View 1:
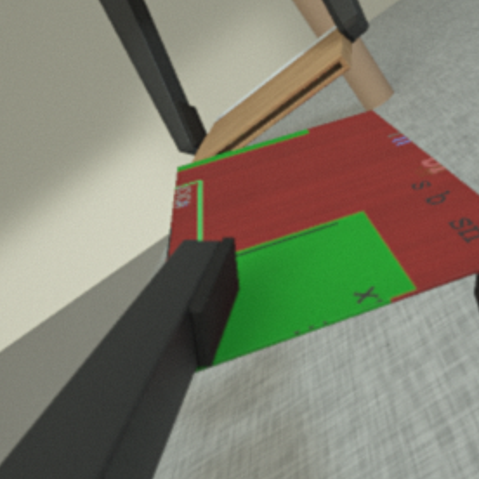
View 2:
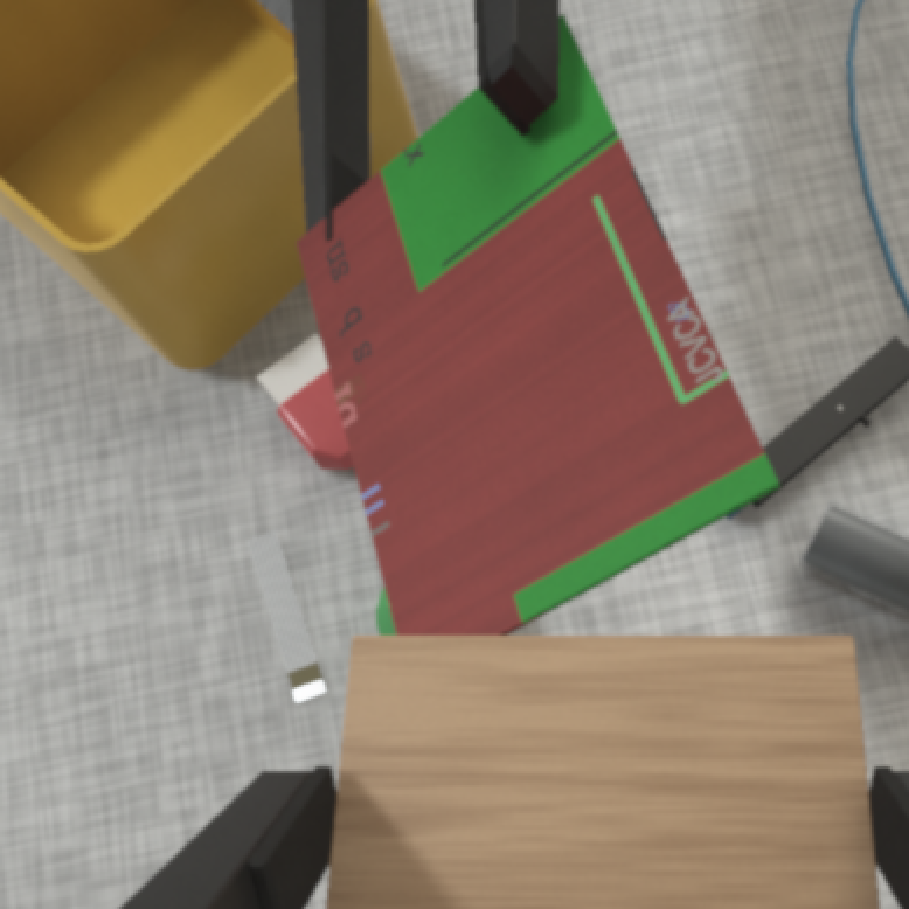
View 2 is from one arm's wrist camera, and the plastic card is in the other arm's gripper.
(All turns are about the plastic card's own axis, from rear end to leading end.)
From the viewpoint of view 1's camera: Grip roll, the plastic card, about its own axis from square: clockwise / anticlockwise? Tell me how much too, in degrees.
14° anticlockwise

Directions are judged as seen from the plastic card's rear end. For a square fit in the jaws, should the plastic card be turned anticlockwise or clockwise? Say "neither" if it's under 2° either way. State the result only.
clockwise

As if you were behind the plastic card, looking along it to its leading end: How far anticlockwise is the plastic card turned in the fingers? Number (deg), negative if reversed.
14

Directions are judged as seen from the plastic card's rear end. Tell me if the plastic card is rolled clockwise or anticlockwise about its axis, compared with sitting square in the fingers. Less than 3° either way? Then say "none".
anticlockwise
